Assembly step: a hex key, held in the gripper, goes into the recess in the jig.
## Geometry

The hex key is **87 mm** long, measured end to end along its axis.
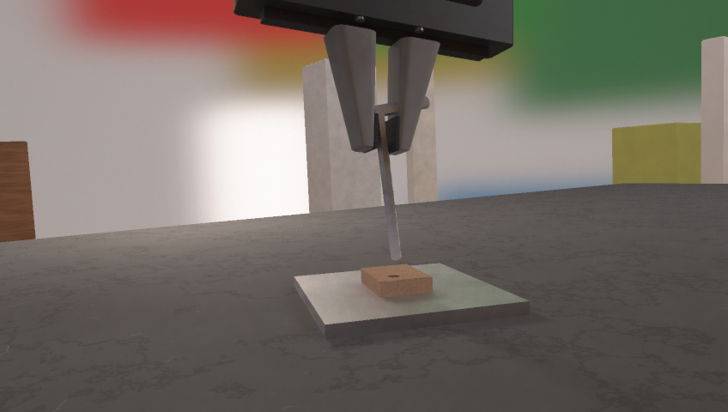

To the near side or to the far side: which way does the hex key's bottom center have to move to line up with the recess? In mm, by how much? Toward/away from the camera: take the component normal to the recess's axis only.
Hard to tell from this view: somewhere between 3.0 mm to the near side and 9.0 mm to the far side. A closer look or another angle would help.
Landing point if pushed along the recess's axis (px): x=396, y=275
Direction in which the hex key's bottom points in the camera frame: [0.13, 0.95, 0.28]
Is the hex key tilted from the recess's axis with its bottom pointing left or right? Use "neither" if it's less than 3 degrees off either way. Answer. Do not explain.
Right
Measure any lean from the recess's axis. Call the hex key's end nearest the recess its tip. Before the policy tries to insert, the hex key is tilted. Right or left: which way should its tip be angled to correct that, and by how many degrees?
Left, 4 degrees
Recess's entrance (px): x=393, y=276
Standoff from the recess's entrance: 10.0 mm
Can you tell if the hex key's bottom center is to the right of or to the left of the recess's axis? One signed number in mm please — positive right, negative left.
1.9
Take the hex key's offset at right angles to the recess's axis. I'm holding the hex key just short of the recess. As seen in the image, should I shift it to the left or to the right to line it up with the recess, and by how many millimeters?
To the left, 1.9 mm
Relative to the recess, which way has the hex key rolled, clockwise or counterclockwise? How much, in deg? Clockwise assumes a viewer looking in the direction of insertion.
Can't tell exactly from this view: probably between 1 degree counterclockwise and 42 degrees counterclockwise. I'd look again from closer, or from another side.
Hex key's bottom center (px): x=396, y=258
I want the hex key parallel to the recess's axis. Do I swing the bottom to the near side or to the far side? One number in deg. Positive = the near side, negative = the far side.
12
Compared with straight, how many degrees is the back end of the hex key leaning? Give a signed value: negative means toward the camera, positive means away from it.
-12°
